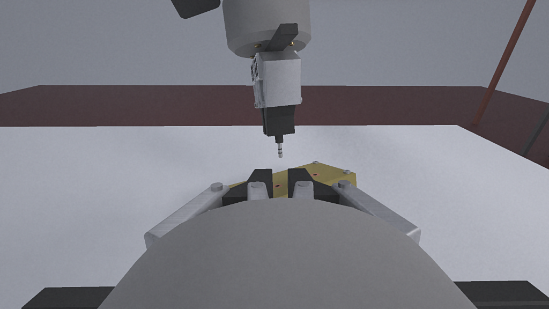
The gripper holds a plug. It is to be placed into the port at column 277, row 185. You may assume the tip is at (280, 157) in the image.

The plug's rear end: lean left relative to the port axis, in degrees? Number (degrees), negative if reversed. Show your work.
Tip at (280, 157)
10 mm back along its center line: (279, 146)
If it were straight, that would be at (279, 146)
The difference has a component of 0.5 px right
At about 1.15 px/mm, that's 0.5 / 1.15 = 0.4 mm
Its rear end leans asin(0.4 / 10) = 2° that way, so its tip points left
Final answer: -2
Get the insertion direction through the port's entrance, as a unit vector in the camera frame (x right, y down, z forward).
[0.13, 0.97, 0.21]
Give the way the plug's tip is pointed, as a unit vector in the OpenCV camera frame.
[0.08, 0.95, 0.31]
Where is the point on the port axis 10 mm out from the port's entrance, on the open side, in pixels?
(275, 174)
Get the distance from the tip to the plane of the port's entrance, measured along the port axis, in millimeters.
22.5
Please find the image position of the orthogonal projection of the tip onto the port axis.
(274, 160)
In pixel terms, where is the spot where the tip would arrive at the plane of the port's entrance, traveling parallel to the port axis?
(283, 181)
